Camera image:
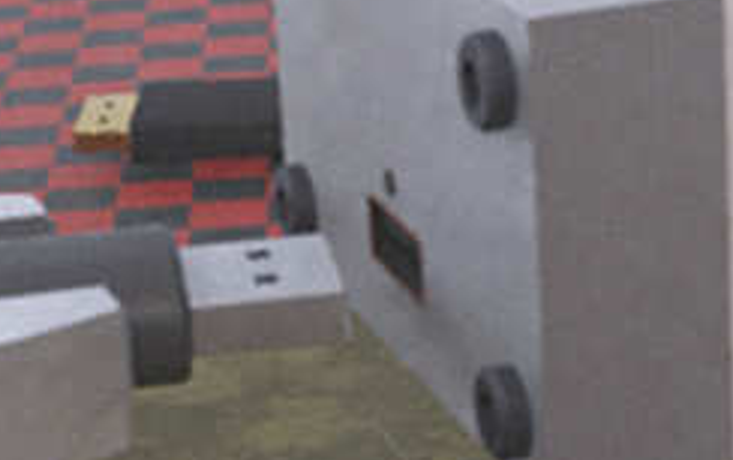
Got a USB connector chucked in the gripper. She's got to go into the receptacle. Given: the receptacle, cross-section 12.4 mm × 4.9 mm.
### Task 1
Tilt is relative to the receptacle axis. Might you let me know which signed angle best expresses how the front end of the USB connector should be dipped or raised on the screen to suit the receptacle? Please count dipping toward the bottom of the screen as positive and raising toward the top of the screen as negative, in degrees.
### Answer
-3.5°
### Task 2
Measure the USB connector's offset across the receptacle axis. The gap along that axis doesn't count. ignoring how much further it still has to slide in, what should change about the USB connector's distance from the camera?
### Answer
make it closer
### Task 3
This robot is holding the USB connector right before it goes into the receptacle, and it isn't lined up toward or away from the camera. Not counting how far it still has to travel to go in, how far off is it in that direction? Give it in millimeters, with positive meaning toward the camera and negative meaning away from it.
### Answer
-2 mm
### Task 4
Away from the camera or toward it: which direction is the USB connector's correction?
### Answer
Toward the camera.
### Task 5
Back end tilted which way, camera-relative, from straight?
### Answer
Away from the camera.
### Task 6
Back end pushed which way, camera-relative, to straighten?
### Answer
Toward the camera.
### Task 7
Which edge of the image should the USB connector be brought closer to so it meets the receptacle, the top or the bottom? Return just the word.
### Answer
top
